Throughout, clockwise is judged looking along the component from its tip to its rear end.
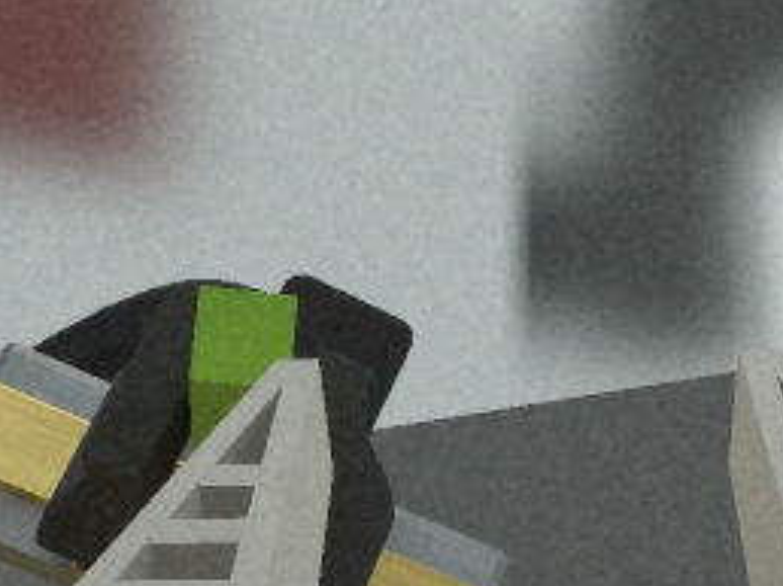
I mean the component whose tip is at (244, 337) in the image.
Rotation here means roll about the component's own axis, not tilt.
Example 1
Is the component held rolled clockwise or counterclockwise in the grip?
counterclockwise
